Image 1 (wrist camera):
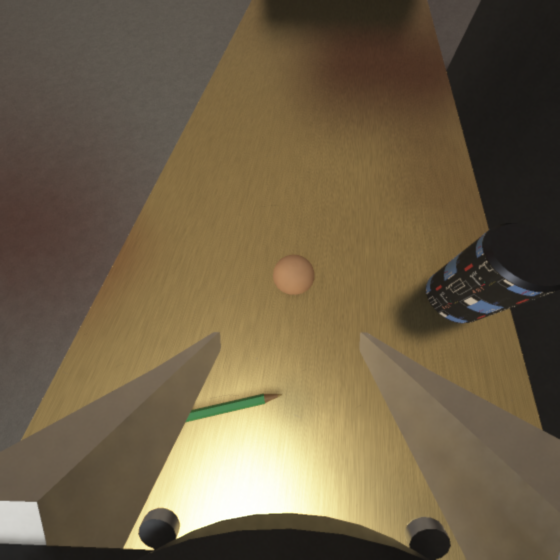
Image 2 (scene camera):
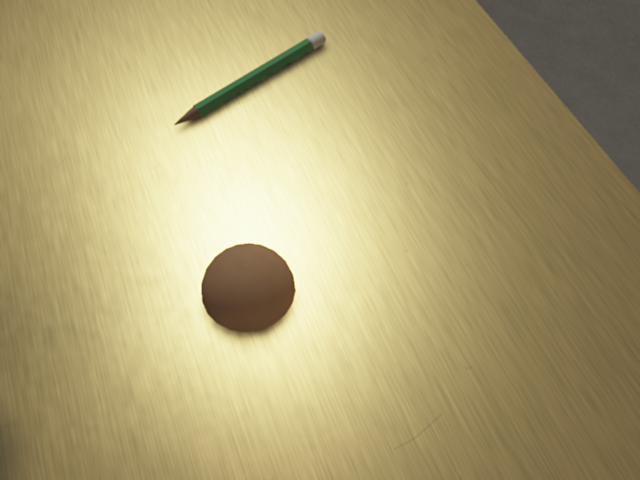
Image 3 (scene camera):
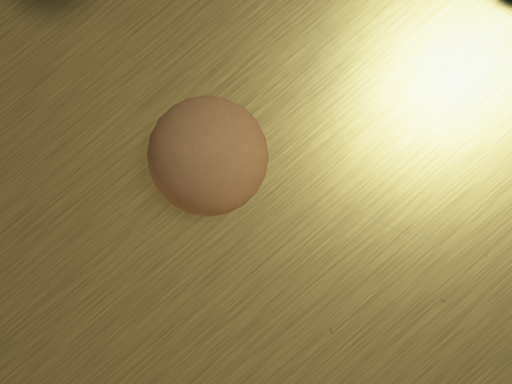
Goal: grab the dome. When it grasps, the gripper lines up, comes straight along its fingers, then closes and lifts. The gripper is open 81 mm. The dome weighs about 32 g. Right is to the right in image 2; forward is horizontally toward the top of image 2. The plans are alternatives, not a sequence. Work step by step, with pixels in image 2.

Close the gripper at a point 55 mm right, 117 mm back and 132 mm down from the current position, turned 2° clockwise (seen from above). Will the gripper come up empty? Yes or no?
Open fingertips: [179, 304] and [304, 248]
Their height above the table: 29 mm
Way in: clear.
The fingers overlap it by 5 mm from their tips.
They meet a corner or a slope.
That's too steep for friction to hold.
Answer: Yes

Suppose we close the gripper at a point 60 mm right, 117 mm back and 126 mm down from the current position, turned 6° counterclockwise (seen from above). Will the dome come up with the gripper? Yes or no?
Open fingertips: [190, 305] and [308, 236]
Their height above the table: 35 mm
Way in: clear.
Between the pads: nothing. They close 3 mm short of it.
Answer: No
